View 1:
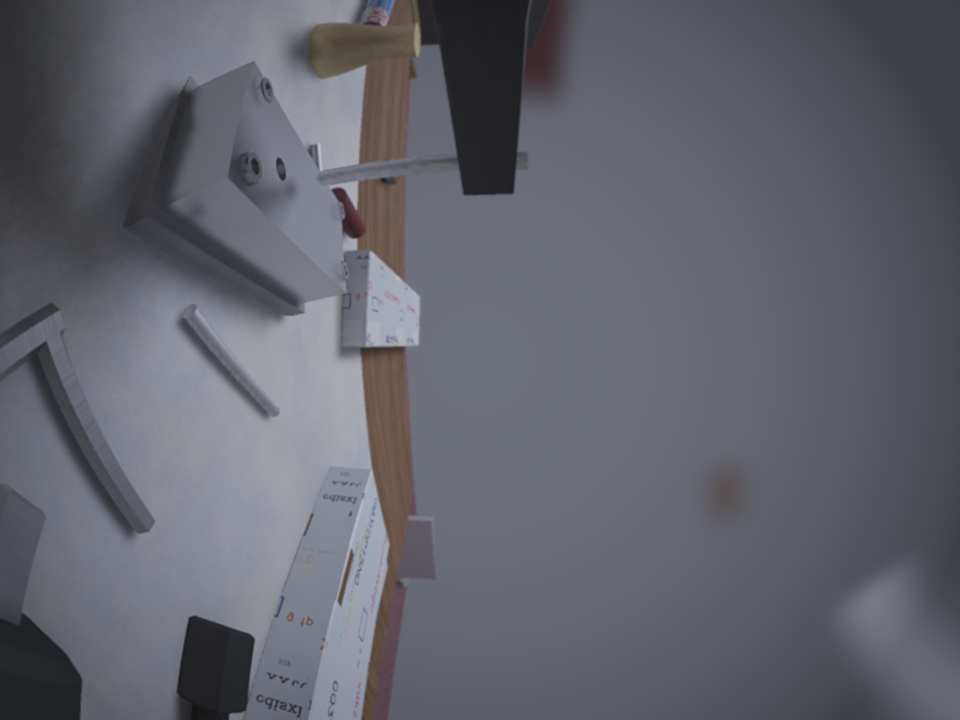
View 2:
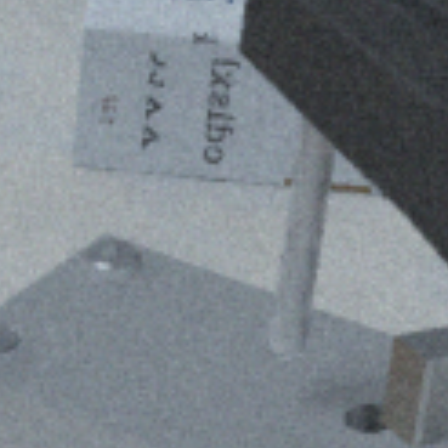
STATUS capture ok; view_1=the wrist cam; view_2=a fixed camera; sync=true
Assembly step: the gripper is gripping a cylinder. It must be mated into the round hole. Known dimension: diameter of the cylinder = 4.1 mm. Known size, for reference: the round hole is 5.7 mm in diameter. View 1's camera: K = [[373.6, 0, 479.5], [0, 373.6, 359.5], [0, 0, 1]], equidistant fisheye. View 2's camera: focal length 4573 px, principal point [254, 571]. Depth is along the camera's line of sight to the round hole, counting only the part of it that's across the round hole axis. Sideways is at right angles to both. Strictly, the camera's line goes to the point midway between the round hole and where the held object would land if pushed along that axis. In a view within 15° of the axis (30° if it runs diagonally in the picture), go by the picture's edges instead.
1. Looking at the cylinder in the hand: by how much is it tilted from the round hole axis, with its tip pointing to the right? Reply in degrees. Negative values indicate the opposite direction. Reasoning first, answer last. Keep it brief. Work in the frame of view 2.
Tip at [285, 358]
20 mm back along its center line: [310, 190]
If it were straight, that would be at [282, 197]
The difference has a component of 27.6 px to the right
At about 9.46 px/mm, that's 27.6 / 9.46 = 2.9 mm
Its tail end leans asin(2.9 / 20) = 8° that way, so its tip points to the left
So: -8
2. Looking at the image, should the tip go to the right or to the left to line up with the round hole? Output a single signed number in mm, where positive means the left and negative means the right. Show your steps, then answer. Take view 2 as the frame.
Tip at [285, 358], round hole at [370, 418]
Gap along the axis ≈ 5.2 mm
Pushed straight in, it lands at [285, 398]
Its miss has a component of 84.0 px to the left
Scale that way ≈ 9.24 px/mm
Offset = 84.0 / 9.24 = 9.1 mm
So: -9.1
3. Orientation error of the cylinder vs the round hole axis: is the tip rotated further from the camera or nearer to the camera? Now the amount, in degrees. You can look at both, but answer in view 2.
Nearer, 5°
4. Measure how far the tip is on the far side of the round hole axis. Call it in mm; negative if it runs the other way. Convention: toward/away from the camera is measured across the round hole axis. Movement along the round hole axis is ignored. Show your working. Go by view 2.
View 2: tip at [285, 358], round hole at [370, 418]
View 1: tip at [316, 179], round hole at [281, 169]
Let g be the gap along the axis, d the offset away from view 2's camera, and s the offset to the right in view 2
s ≈ -9.1 mm
In view 2 it looks 6.6 mm out along the axis: 0.84 g + 0.54 d + 0.01 s = 6.6
In view 1 it looks 5.3 mm across the axis (down is positive): 0.99 d - 0.12 s = 5.3
Solving: g = 5.2 mm, d = 4.3 mm
So: +4.3
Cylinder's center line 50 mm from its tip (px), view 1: [526, 160]
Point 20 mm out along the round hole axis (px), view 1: [365, 145]
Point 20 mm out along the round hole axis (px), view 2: [369, 258]
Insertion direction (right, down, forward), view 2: [0.02, 0.82, 0.57]
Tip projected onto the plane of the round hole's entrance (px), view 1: [297, 185]
